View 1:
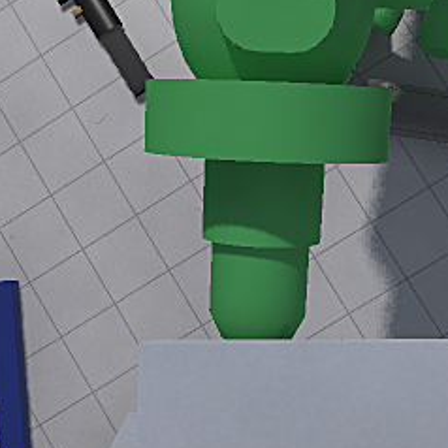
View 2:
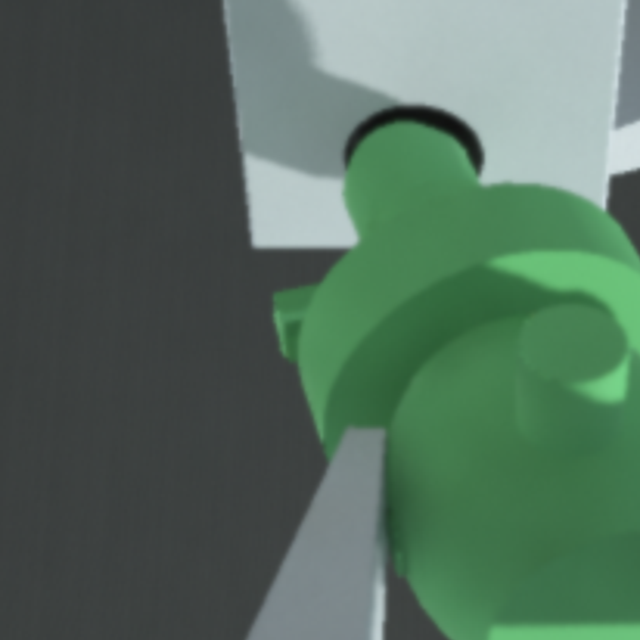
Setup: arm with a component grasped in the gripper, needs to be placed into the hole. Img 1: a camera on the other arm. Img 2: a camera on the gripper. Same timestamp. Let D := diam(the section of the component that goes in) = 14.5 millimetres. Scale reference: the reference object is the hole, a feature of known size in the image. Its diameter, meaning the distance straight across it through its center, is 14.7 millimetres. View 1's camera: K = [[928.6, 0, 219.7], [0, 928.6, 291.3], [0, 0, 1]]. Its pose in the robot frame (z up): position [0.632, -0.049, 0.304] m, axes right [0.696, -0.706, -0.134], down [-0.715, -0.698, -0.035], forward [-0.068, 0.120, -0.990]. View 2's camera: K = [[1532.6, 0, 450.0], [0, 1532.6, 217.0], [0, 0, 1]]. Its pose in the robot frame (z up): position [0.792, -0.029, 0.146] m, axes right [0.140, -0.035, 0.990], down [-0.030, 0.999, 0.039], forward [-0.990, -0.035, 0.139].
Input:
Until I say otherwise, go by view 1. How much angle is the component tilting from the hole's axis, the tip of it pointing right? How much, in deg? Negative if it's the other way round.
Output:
-3
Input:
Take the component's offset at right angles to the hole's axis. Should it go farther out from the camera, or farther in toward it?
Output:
Farther in toward the camera, 1.9 mm.
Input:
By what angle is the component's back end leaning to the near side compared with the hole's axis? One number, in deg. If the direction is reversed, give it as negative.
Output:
17
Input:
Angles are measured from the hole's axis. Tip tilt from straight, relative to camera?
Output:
17° away from the camera.
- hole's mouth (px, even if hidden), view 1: [249, 347]
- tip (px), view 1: [256, 336]
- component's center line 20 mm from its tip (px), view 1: [262, 204]
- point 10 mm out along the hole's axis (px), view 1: [248, 281]
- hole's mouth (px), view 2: [414, 159]
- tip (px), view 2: [396, 161]
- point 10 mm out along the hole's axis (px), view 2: [412, 219]
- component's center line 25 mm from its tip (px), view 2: [464, 309]
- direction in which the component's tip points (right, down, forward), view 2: [-0.30, -0.62, 0.73]
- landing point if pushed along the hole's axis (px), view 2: [397, 151]
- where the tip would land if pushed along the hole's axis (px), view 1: [256, 348]
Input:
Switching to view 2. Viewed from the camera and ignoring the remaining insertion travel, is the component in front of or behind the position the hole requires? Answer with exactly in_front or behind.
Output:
in_front
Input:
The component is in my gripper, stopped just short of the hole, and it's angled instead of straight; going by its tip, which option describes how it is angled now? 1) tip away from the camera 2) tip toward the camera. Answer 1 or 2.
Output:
1
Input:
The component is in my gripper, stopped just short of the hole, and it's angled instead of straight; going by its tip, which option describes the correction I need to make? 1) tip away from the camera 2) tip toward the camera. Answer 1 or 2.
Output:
2
